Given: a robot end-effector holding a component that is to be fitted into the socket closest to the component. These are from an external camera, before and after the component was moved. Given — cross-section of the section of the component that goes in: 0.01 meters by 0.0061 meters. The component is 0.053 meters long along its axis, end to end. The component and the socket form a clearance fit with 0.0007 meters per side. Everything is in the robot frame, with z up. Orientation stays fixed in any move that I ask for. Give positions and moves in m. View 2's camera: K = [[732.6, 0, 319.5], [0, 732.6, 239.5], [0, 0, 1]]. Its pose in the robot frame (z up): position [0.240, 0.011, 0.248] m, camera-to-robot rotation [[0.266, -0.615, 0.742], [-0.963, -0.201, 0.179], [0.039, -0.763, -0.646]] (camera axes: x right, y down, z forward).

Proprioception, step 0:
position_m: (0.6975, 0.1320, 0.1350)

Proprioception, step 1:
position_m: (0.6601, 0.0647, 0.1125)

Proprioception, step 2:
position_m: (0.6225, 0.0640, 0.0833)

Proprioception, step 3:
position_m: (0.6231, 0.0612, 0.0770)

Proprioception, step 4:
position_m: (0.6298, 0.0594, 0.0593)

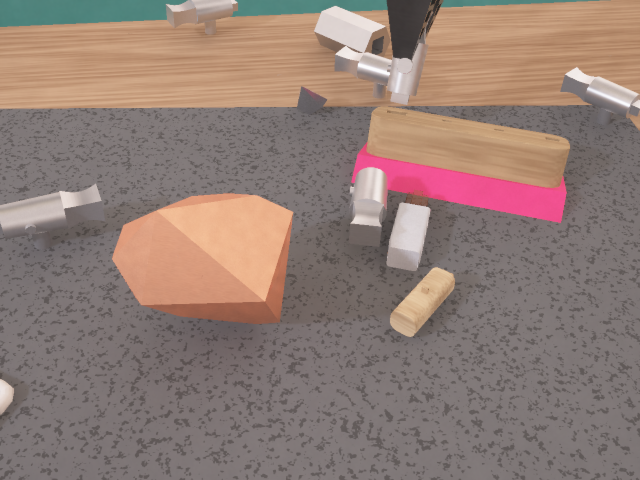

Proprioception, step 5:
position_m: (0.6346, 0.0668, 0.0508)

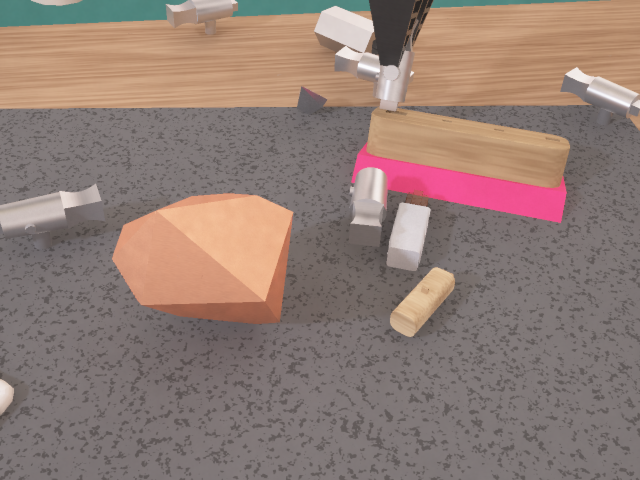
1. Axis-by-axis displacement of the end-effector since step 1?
(-0.0255, 0.0021, -0.0617)
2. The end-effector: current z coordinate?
0.0508 m
